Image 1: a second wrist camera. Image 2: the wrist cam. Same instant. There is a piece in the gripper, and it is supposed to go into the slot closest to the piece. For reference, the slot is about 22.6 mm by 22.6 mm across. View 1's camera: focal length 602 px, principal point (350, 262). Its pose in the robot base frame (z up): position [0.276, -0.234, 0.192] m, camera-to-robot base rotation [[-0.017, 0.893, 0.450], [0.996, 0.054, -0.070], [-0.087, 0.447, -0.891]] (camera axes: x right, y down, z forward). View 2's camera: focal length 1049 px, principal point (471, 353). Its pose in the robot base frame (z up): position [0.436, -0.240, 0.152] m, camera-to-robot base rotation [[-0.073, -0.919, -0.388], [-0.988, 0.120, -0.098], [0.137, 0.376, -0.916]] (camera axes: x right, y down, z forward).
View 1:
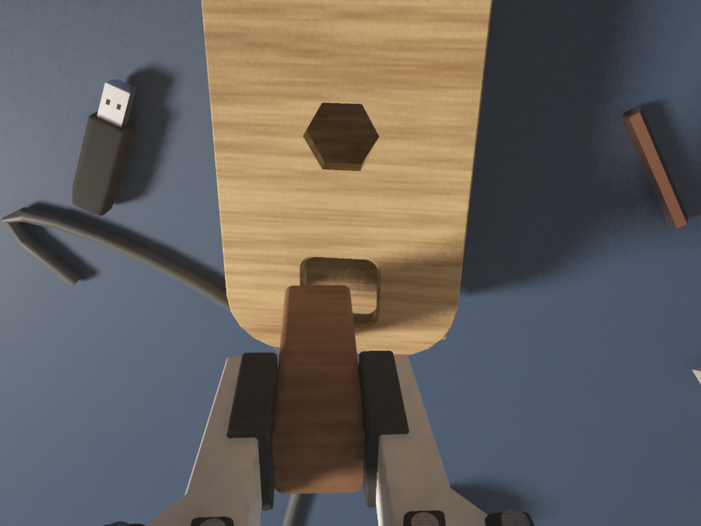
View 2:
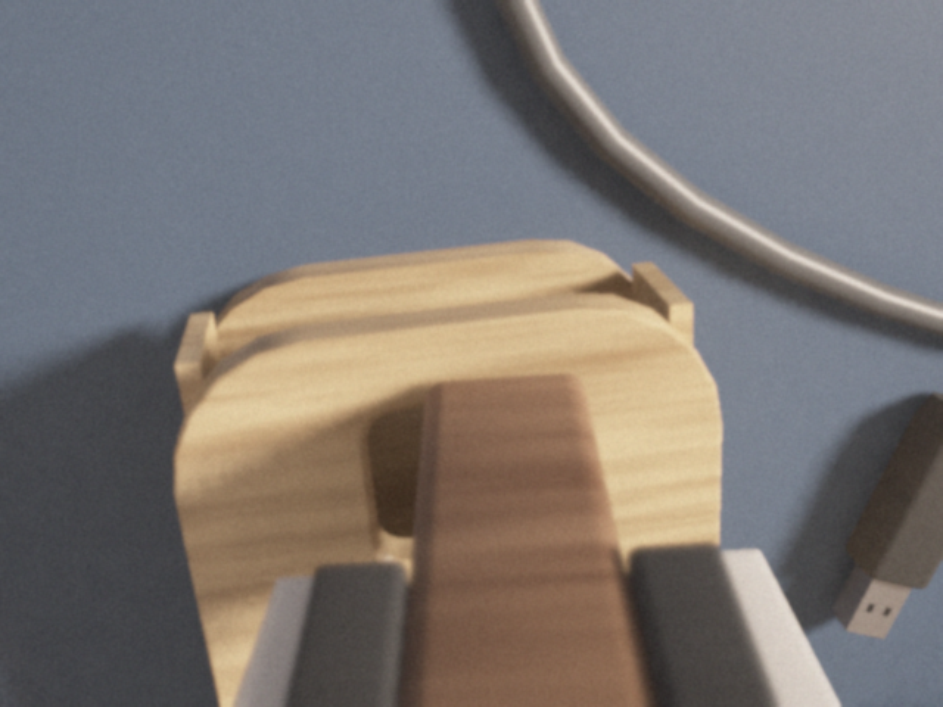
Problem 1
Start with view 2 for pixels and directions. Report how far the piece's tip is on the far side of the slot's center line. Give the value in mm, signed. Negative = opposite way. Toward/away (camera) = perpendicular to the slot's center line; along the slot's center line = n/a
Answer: -5

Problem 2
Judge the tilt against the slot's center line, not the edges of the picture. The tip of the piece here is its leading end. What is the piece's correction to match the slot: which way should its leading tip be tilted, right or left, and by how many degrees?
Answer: Left, 8.0 degrees

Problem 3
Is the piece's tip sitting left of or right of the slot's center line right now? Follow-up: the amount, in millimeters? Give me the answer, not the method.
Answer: Right, 8 mm

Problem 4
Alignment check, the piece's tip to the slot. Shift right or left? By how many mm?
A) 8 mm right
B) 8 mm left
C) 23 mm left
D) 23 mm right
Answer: B
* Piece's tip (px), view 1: (317, 313)
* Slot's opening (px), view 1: (339, 292)
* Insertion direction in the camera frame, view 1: [0.09, -0.45, 0.89]
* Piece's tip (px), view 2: (508, 446)
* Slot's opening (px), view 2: (459, 484)
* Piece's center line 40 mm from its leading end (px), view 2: (522, 657)
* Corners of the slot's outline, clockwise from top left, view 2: (363, 418), (539, 396), (547, 545), (382, 568)
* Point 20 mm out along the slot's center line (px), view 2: (481, 570)
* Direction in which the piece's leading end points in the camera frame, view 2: [0.00, -0.40, 0.92]
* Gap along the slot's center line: 3 mm
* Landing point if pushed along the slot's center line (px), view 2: (504, 436)
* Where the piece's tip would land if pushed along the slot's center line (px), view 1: (319, 308)

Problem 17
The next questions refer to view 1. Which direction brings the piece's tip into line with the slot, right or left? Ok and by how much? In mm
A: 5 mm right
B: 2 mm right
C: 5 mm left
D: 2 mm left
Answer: A
